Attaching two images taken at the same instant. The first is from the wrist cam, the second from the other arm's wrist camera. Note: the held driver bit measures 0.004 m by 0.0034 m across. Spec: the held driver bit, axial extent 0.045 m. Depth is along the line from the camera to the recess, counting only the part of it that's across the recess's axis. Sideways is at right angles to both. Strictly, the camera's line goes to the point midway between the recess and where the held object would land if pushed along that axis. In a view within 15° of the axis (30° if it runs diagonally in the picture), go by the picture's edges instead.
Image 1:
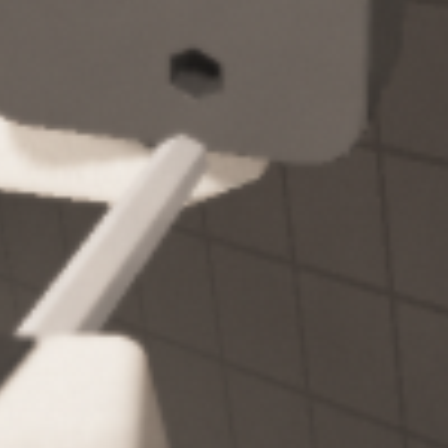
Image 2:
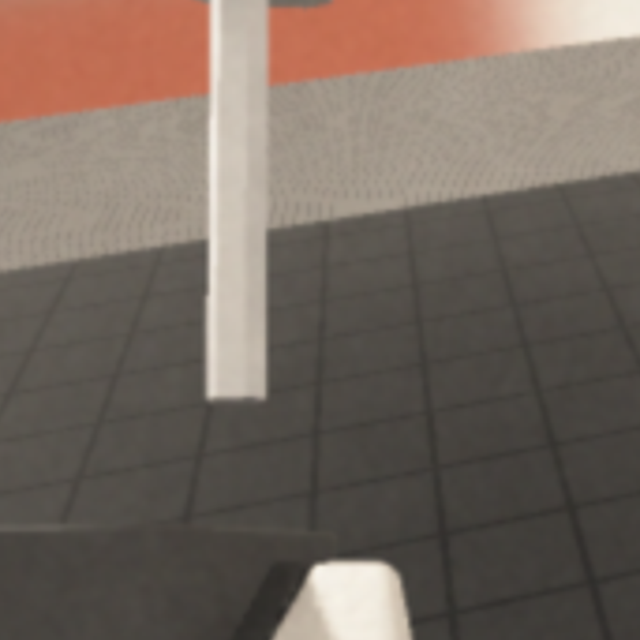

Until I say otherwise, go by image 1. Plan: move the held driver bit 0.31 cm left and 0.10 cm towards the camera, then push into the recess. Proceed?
No. Twist the held driver bit 7° clockwise, as seen from its rear end. Then make that move, and slide it straight in.
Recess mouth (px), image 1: [195, 75]
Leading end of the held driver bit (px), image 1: [185, 155]
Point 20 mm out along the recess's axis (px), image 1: [103, 191]
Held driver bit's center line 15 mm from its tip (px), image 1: [113, 255]
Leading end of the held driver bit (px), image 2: [236, 402]
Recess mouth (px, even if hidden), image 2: [187, 531]
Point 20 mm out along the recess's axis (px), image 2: [190, 246]
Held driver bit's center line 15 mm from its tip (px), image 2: [238, 196]
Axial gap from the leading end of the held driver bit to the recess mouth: 0.92 cm
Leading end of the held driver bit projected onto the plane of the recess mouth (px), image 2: [235, 531]
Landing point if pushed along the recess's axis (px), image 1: [221, 105]
